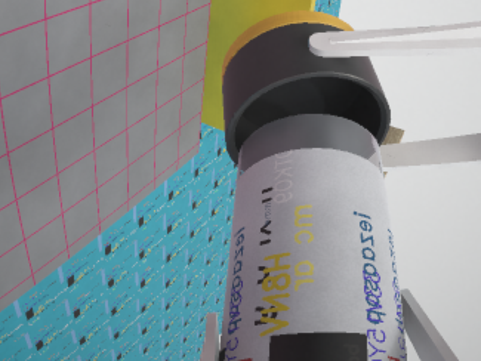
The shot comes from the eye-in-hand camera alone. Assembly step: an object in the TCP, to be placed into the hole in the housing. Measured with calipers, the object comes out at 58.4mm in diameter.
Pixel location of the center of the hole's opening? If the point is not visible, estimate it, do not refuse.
x=309, y=136
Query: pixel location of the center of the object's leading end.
x=309, y=158
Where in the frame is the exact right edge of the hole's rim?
x=382, y=118
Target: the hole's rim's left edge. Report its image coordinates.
x=236, y=151
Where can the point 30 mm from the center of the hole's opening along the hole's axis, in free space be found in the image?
x=323, y=195
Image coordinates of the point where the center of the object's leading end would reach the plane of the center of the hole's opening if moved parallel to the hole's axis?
x=307, y=149
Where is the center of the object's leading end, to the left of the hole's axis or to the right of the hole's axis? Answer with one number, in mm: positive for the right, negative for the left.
-2.2
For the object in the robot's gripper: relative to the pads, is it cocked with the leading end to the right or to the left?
right
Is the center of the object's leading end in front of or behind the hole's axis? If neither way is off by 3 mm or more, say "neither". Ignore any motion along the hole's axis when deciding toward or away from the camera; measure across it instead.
behind
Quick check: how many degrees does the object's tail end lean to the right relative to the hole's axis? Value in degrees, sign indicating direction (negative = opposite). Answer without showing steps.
-8
